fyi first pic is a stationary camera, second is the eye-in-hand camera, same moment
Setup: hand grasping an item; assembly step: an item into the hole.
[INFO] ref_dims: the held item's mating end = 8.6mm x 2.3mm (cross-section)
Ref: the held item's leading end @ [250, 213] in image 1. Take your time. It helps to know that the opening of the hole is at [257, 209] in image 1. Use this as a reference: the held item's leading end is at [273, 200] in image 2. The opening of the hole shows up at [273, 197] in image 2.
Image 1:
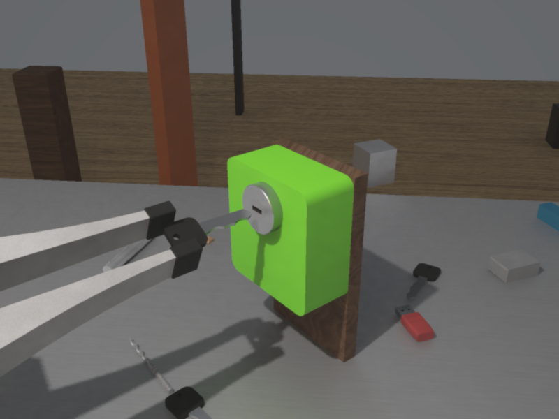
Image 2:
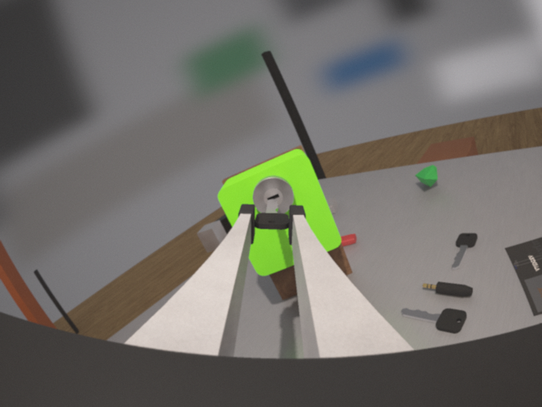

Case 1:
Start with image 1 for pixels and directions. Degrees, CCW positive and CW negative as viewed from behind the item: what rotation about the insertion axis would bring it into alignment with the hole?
25°

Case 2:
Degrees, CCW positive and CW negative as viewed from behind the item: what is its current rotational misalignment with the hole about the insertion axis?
-25°

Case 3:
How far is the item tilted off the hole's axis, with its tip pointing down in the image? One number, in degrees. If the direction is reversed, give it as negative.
1
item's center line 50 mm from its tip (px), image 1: [175, 238]
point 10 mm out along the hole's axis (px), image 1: [243, 214]
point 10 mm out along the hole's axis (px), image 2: [273, 201]
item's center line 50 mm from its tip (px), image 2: [271, 224]
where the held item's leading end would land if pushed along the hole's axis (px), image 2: [273, 198]
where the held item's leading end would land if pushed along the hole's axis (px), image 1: [257, 211]

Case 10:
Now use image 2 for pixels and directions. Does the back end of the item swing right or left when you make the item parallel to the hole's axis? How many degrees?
right, 1°
